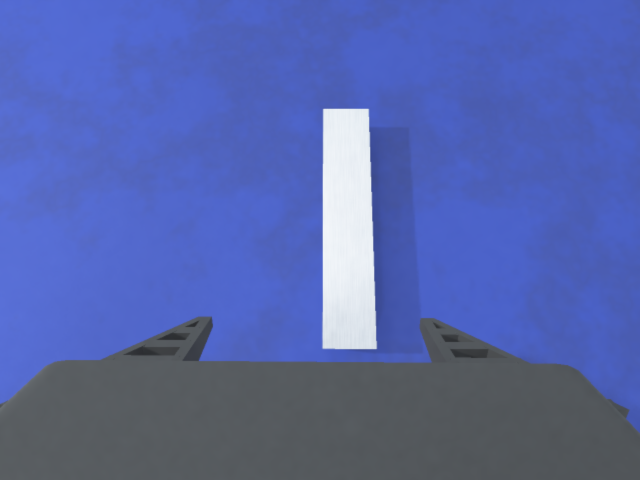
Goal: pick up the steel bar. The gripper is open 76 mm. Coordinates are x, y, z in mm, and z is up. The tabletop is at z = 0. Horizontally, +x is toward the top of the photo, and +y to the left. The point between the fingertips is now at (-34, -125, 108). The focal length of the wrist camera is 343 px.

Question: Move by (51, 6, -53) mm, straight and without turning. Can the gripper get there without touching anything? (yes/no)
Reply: yes

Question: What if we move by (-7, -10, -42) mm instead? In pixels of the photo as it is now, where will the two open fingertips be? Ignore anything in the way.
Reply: (259, 337) and (418, 338)

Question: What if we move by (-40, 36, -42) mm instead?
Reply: (156, 412) and (322, 413)

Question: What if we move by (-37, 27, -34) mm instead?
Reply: (168, 410) and (342, 411)

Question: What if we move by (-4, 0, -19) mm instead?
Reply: (226, 330) and (407, 331)

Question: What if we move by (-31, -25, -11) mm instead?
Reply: (281, 408) and (485, 409)

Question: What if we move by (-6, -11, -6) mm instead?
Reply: (246, 337) and (446, 339)

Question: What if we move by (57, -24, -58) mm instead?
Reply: (292, 219) and (426, 219)

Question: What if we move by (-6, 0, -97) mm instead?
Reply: (258, 332) and (377, 332)
